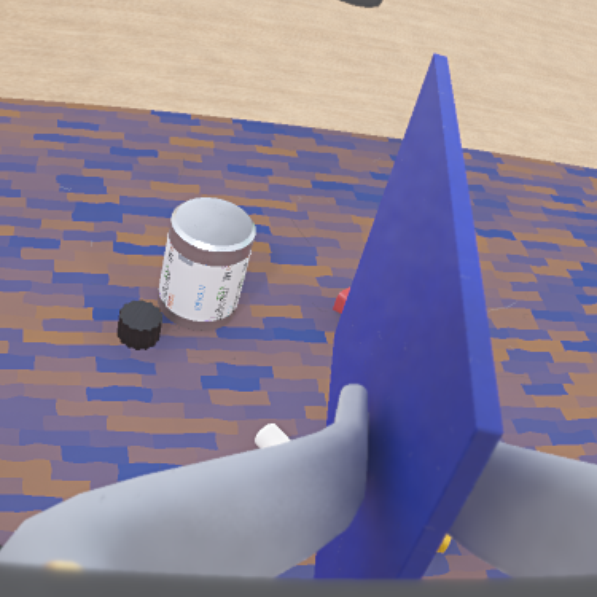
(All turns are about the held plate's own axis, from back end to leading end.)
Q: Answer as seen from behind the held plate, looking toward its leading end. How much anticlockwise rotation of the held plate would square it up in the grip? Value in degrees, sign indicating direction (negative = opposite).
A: 17.5
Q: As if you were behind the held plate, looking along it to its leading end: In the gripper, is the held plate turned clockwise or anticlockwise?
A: Clockwise
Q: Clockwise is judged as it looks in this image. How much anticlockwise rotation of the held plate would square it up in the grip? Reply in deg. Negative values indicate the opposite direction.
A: 17.5
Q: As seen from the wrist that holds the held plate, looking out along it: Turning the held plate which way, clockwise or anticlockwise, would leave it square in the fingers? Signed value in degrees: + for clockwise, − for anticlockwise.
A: -17.5
